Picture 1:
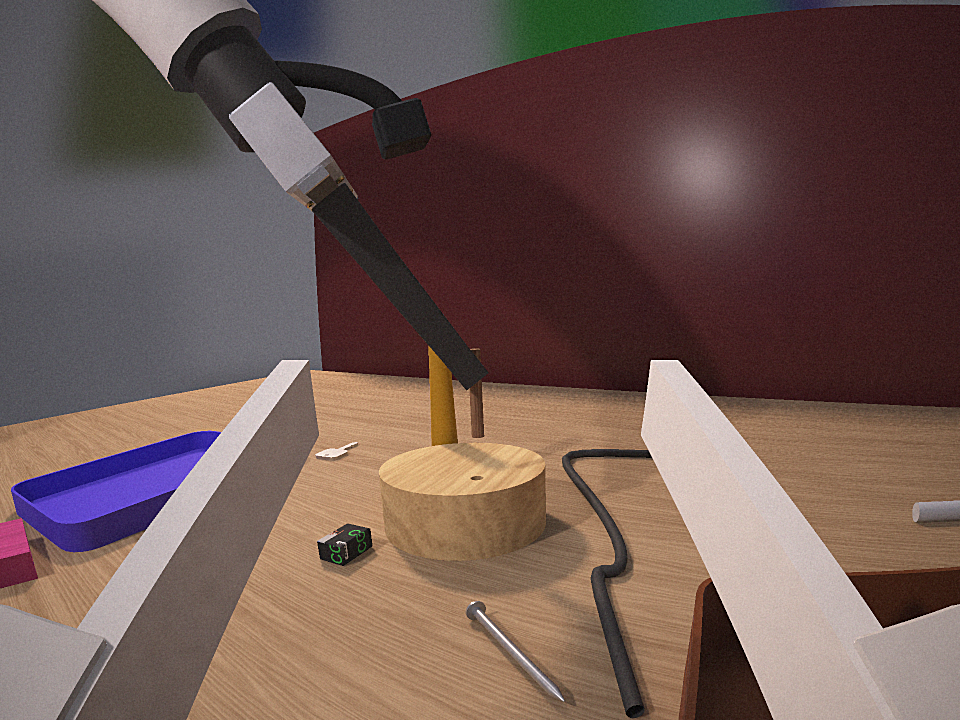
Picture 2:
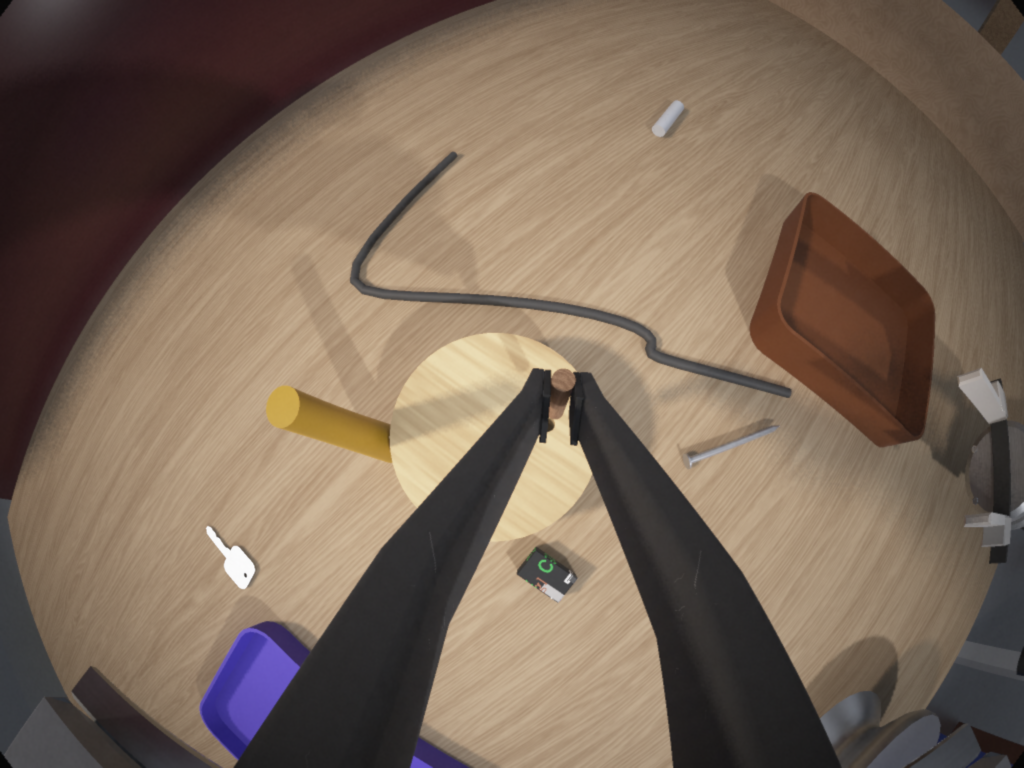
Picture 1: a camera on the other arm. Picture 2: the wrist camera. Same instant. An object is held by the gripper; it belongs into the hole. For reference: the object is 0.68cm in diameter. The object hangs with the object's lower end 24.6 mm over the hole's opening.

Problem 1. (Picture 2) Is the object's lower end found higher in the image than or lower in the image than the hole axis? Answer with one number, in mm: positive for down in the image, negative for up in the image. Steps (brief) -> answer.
Tip at [555, 411], hole at [547, 424]
Gap along the axis ≈ 24.6 mm
Pushed straight in, it lands at [552, 421]
Its miss has a component of 2.8 px up in the image
Scale that way ≈ 2.14 px/mm
Offset = 2.8 / 2.14 = 1.3 mm
=> -1.3
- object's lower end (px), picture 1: [478, 436]
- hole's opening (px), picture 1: [476, 478]
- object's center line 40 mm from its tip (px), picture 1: [474, 363]
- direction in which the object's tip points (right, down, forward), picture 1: [0.05, 0.99, 0.12]
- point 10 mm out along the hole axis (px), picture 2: [547, 420]
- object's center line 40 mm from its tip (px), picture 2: [561, 386]
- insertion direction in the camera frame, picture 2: [0.06, 0.26, 0.97]
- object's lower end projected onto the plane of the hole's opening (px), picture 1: [480, 479]

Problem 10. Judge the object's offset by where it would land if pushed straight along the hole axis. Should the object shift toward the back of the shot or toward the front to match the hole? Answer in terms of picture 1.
Toward the back

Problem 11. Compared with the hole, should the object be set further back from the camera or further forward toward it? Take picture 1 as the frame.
Further back
